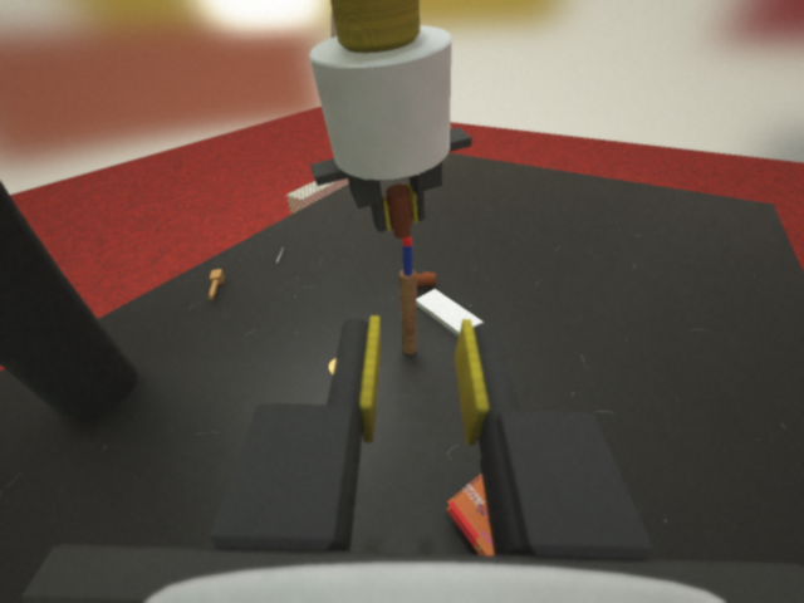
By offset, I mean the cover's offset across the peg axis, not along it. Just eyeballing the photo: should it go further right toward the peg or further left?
It should go further right.

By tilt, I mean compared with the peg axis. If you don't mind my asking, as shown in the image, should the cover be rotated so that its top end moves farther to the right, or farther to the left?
Its top end should move 4° farther to the right.

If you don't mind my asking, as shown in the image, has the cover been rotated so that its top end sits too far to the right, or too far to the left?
Its top end sits 4° too far to the left.

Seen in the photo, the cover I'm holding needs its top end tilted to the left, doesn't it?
No

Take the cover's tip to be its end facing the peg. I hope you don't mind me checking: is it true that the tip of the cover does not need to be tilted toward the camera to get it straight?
No

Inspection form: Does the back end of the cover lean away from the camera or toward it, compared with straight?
The back end leans 9° toward the camera.
